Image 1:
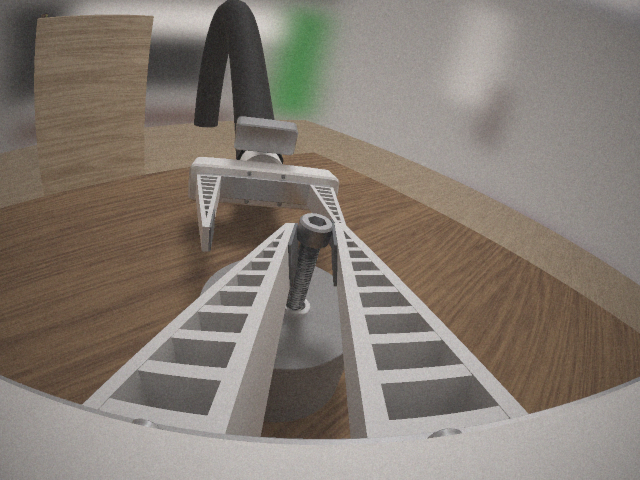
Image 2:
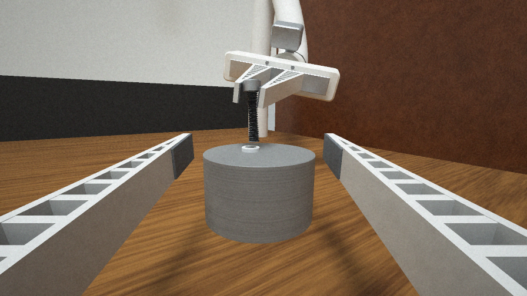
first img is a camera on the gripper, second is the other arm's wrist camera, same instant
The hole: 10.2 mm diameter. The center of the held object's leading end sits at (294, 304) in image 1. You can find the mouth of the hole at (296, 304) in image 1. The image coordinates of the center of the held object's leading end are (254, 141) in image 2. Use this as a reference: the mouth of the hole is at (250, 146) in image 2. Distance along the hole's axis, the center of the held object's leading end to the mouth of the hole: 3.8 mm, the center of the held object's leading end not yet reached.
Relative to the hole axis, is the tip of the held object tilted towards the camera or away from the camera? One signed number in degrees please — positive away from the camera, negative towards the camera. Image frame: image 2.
-3
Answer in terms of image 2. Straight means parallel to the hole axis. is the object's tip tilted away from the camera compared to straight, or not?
no
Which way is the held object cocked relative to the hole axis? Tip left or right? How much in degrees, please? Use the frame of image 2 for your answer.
Right, 2 degrees
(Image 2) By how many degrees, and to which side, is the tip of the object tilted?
2° to the right
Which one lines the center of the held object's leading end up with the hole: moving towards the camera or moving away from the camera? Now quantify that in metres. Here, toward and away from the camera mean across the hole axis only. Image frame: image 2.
Towards, 0.0043 m
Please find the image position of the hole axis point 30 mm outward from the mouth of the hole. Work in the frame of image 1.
(305, 260)
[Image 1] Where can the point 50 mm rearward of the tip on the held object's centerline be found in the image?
(315, 226)
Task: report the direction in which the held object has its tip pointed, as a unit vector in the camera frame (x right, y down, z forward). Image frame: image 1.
[-0.25, 0.81, 0.53]
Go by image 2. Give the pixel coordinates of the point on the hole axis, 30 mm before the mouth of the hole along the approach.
(250, 111)
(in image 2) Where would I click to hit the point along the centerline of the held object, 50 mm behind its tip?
(251, 83)
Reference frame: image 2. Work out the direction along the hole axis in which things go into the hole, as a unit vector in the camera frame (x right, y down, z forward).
[-0.01, 0.98, 0.19]
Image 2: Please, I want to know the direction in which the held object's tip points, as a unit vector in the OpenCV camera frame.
[0.03, 0.99, 0.13]
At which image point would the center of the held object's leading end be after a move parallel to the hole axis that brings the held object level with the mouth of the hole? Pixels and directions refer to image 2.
(254, 146)
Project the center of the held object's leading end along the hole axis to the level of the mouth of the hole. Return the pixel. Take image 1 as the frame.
(293, 309)
